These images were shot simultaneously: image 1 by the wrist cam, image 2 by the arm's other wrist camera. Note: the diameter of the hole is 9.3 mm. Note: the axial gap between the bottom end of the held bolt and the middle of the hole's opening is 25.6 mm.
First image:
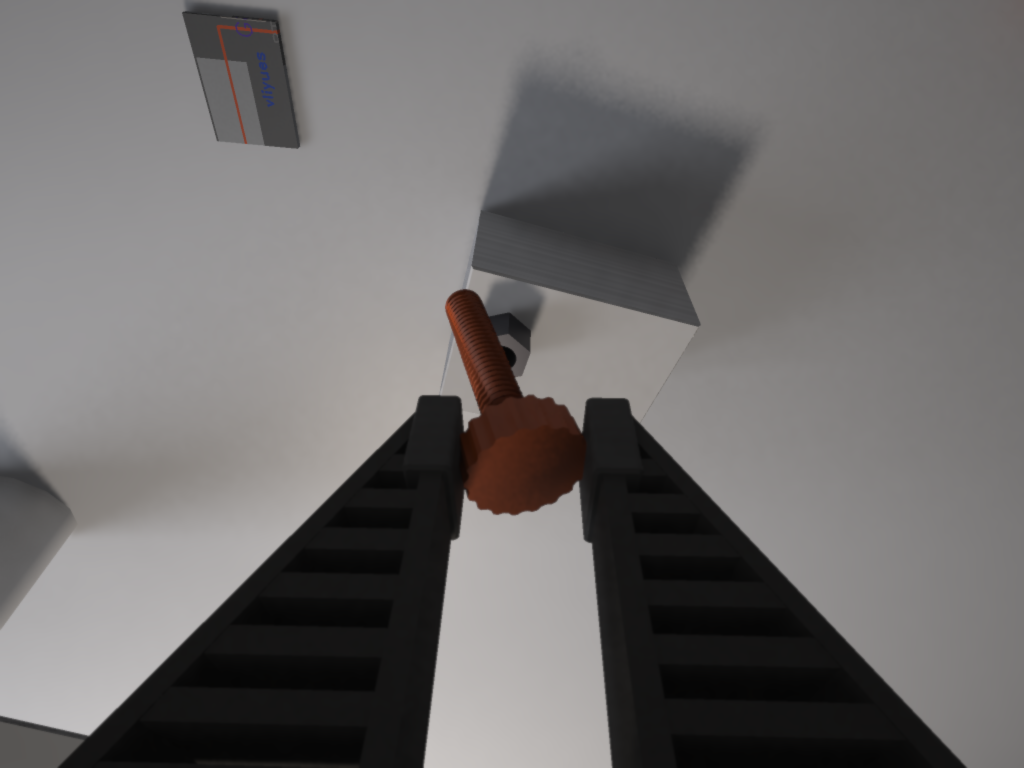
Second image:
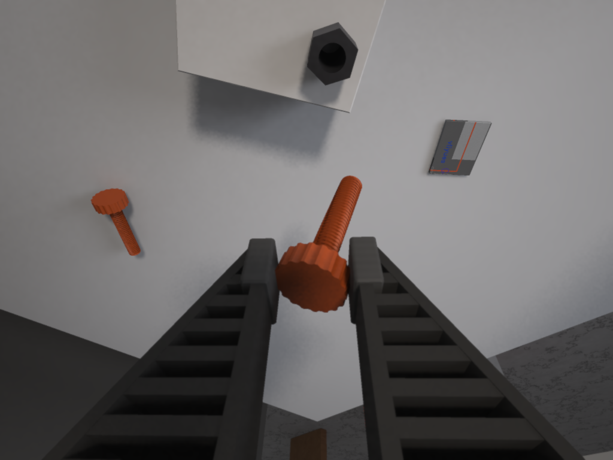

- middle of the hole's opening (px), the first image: (500, 358)
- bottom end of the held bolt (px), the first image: (463, 304)
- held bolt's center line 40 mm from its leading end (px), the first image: (514, 436)
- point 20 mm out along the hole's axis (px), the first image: (497, 405)
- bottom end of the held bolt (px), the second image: (351, 184)
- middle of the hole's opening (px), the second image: (332, 58)
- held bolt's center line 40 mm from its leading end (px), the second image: (318, 266)
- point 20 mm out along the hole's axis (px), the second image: (334, 75)
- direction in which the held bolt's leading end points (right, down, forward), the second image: [0.31, -0.65, 0.69]
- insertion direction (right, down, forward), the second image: [0.02, -0.67, 0.74]
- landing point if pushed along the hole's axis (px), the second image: (346, 150)
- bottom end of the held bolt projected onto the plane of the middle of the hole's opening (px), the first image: (473, 248)

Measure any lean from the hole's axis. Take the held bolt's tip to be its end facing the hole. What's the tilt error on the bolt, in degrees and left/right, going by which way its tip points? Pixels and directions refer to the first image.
17° left

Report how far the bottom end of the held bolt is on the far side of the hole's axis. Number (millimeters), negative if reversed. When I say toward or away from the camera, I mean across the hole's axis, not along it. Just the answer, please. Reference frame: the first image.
-33

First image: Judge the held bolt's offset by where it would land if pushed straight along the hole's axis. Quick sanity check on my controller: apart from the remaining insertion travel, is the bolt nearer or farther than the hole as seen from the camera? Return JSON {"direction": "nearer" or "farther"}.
{"direction": "nearer"}

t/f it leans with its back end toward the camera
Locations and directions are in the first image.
true

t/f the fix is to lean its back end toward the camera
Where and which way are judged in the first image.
false
